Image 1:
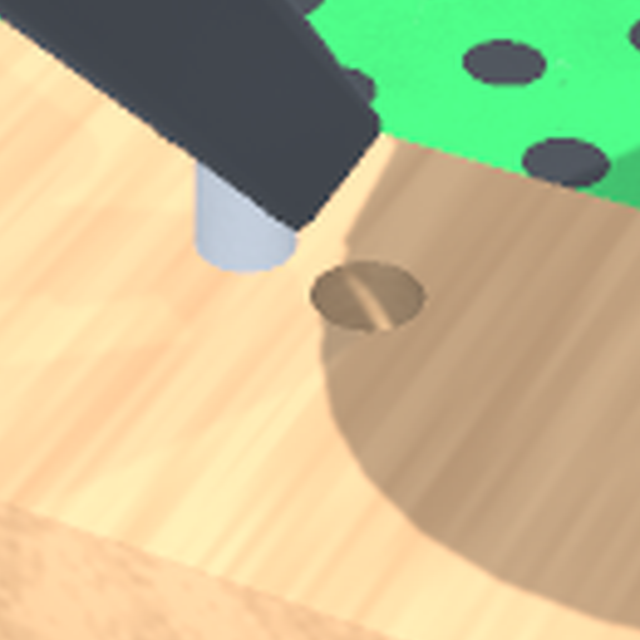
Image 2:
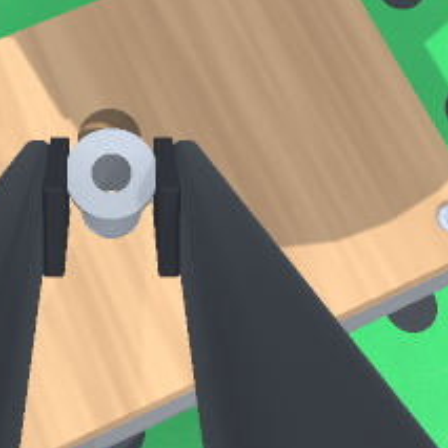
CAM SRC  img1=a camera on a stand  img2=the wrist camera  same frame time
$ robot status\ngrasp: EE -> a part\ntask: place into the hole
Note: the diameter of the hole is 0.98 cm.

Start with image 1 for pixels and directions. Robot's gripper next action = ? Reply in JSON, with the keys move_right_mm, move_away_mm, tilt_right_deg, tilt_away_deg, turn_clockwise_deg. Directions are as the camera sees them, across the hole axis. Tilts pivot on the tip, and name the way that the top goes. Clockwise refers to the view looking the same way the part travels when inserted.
{"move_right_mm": 10.2, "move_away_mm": 9.3, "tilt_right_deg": 0, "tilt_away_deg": 0, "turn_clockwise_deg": 0}

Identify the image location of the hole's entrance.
(367, 295)

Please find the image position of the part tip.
(246, 241)

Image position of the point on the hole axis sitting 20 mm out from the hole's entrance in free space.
(374, 102)

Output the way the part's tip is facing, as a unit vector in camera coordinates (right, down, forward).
[-0.02, 0.80, 0.60]

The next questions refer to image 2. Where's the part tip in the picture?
(111, 208)

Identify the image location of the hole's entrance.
(109, 138)

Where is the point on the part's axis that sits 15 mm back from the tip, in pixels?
(111, 180)

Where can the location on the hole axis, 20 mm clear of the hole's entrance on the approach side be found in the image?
(109, 95)

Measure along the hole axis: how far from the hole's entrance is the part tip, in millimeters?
12.4 mm

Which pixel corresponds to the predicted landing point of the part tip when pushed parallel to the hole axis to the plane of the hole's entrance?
(111, 227)

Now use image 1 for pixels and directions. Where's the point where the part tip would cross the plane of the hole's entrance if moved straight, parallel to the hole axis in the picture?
(244, 360)

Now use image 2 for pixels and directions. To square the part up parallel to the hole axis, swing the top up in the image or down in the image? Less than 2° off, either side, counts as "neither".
neither
